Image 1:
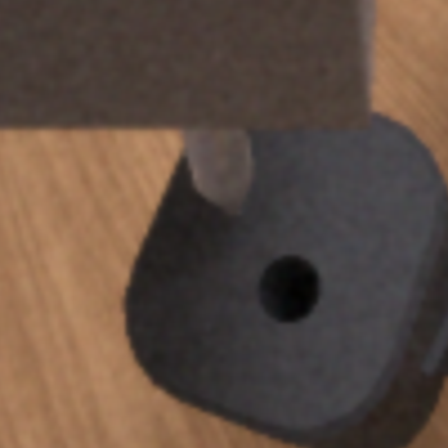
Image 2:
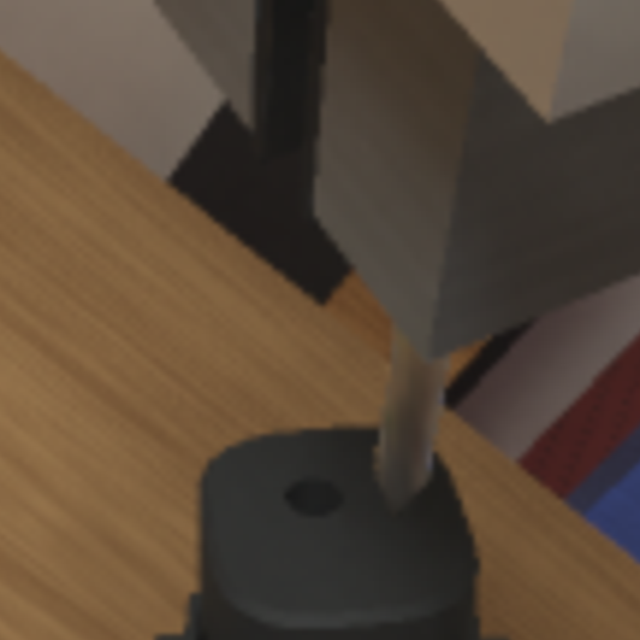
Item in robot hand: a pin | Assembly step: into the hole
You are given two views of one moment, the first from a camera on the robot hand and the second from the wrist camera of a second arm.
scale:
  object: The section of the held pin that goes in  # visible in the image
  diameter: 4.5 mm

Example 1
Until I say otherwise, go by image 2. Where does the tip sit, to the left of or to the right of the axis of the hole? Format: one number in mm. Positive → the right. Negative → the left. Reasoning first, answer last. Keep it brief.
Tip at (394, 515), hole at (314, 497)
Gap along the axis ≈ 0.6 mm
Pushed straight in, it lands at (394, 520)
Its miss has a component of 81.5 px to the right
Scale that way ≈ 11.72 px/mm
Offset = 81.5 / 11.72 = 7.0 mm
Answer: 7.0
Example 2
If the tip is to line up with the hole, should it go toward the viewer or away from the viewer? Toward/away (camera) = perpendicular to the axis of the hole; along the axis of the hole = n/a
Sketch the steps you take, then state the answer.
Image 2: tip at (394, 515), hole at (314, 497)
Image 1: tip at (234, 211), hole at (289, 288)
Let g be the gap along the axis, d the offset away from image 2's camera, and s the offset to the right in image 2
s ≈ 7.0 mm
In image 2 it looks -1.2 mm out along the axis: 0.74 g + 0.67 d - 0.02 s = -1.2
In image 1 it looks -1.8 mm across the axis (down is positive): 1.0 d + 0.07 s = -1.8
Solving: g = 0.6 mm, d = -2.3 mm
Answer: Away
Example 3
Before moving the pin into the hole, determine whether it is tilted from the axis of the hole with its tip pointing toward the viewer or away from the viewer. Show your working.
If it were straight, the pin would be seen about 48° from end-on
It's seen about 34° from end-on
Its rear end leans 48 - 34 = 14° toward the viewer, so its tip points away from the viewer
Answer: Away
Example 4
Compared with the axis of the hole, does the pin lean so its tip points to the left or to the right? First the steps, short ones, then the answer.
Tip at (394, 515)
20 mm back along its center line: (418, 370)
If it were straight, that would be at (410, 327)
The difference has a component of 10.0 px to the right
At about 13.08 px/mm, that's 10.0 / 13.08 = 0.8 mm
Its rear end leans asin(0.8 / 20) = 2° that way, so its tip points to the left
Answer: Left
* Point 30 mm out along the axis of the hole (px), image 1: (191, 207)
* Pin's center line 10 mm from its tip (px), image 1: (219, 153)
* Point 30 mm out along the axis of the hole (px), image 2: (326, 204)
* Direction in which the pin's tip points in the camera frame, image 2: [-0.01, 0.55, 0.83]
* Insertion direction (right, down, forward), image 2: [0.00, 0.73, 0.68]
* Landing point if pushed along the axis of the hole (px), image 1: (235, 212)
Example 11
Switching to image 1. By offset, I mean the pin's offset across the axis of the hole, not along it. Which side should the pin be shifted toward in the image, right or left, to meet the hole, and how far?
Right, 4.6 mm
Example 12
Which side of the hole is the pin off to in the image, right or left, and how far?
Left, 4.6 mm
